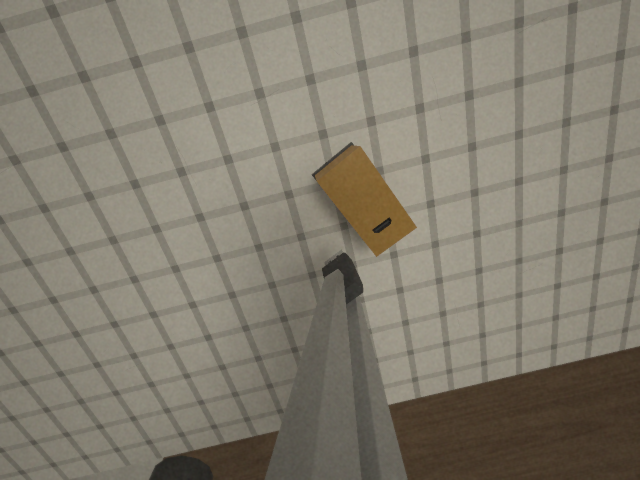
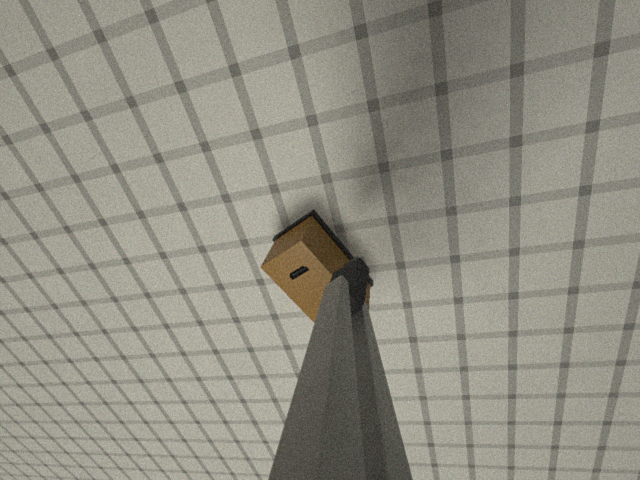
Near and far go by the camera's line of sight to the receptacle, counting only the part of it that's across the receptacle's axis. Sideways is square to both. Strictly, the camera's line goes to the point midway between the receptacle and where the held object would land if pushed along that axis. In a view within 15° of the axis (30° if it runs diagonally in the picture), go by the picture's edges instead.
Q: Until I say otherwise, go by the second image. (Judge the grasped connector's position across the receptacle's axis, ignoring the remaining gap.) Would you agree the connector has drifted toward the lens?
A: Yes
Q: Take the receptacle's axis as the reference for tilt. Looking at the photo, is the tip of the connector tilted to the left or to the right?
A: To the right.
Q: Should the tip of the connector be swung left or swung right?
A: It should be swung left.
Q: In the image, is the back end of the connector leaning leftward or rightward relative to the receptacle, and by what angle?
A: Leftward, 4°
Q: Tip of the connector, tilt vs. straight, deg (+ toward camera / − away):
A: -3°
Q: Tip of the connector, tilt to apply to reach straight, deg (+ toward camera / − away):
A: 3°
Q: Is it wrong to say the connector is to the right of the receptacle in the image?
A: No
